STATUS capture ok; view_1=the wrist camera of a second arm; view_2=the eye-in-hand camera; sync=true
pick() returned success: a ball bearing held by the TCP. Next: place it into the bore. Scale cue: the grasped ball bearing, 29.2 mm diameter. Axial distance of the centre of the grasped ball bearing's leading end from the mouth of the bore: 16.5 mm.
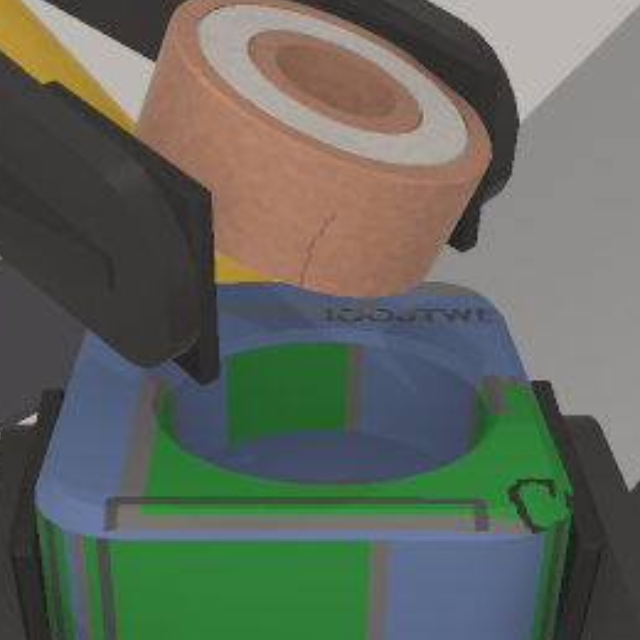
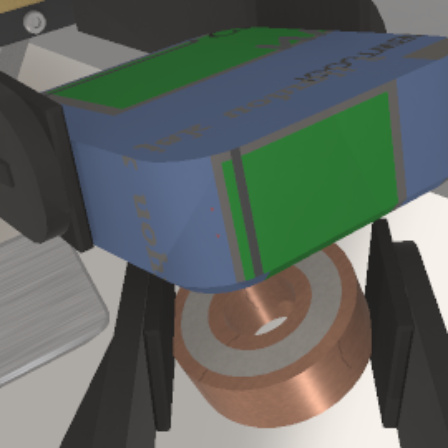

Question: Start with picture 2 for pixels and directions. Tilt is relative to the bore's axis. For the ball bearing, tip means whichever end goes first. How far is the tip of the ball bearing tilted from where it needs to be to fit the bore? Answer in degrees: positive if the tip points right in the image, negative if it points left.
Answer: -12°
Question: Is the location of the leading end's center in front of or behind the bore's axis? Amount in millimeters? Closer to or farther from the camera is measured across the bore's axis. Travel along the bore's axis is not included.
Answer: 8.0 mm in front
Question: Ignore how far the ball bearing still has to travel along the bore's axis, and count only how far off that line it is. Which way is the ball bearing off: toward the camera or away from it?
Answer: Toward the camera, 8.0 mm.
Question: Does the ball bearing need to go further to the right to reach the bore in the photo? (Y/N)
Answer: N
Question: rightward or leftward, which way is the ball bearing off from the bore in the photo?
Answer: rightward
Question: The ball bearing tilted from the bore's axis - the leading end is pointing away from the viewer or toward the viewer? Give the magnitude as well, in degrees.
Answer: 21 degrees toward
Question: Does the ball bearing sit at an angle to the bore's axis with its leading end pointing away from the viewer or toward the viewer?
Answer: toward
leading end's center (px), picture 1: [286, 194]
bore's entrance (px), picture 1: [325, 397]
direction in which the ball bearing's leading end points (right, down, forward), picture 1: [-0.34, 0.68, 0.66]
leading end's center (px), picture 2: [258, 304]
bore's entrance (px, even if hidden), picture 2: [227, 181]
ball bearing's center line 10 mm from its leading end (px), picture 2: [279, 341]
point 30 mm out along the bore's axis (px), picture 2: [262, 353]
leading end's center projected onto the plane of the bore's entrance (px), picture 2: [237, 199]
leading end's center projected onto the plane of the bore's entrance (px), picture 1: [285, 364]
